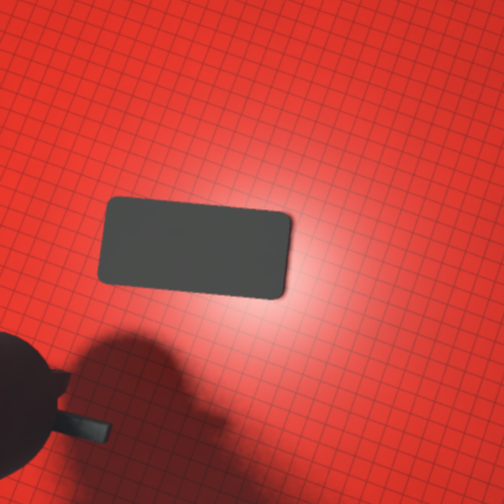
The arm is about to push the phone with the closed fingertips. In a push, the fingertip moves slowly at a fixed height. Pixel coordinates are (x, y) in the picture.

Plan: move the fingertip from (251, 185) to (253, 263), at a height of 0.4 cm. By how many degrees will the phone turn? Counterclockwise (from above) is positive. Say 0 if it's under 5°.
-30

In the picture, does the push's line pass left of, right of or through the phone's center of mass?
Right of it

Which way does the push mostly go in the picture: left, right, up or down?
down
